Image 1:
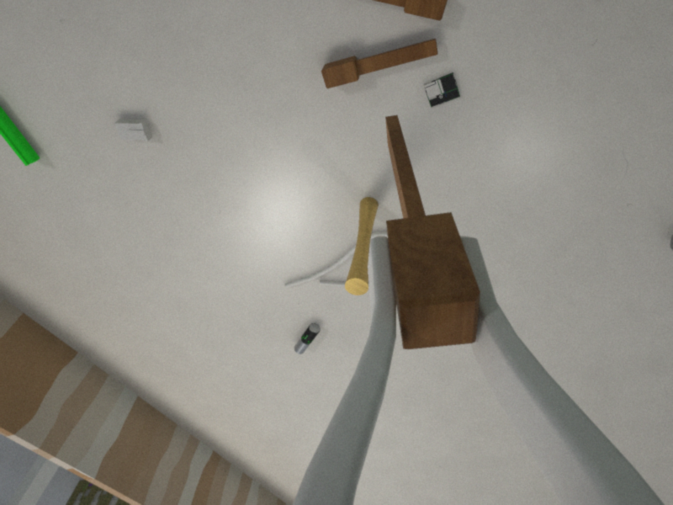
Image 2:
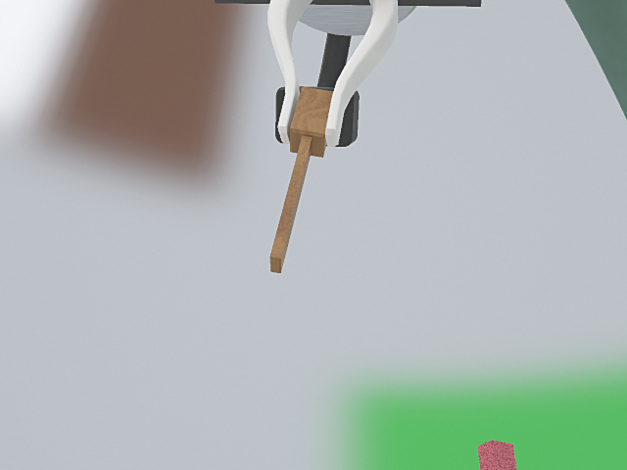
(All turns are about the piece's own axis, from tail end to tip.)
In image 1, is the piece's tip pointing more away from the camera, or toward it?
away
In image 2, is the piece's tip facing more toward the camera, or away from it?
toward
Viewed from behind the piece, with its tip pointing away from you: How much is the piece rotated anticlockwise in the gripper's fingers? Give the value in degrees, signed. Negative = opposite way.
+9
